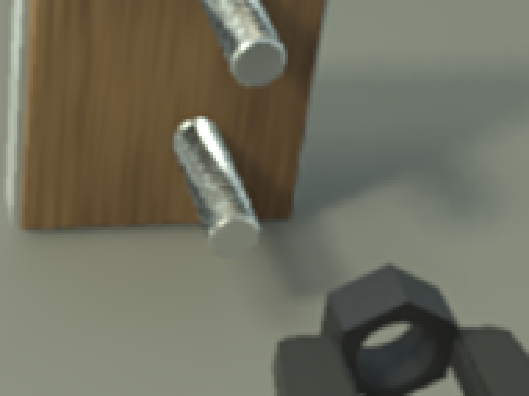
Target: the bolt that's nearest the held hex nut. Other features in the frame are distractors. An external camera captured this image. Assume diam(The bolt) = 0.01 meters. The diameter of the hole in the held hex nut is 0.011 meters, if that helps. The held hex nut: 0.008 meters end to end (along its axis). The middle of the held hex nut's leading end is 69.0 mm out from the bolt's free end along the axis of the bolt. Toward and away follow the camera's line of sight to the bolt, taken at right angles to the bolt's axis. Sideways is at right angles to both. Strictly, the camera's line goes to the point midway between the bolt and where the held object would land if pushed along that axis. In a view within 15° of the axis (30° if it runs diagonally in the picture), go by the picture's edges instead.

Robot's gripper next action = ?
It's lined up and straight, so slide it straight on.
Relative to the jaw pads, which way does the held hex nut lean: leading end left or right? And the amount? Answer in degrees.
0°
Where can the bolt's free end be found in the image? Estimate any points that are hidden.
(258, 63)
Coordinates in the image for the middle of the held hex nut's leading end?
(377, 315)
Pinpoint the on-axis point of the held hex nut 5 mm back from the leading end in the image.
(388, 338)
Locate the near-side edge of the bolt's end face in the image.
(249, 42)
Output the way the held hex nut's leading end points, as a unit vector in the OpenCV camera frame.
[-0.16, -0.55, 0.82]
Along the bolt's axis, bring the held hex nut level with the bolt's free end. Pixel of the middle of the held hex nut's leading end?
(258, 66)
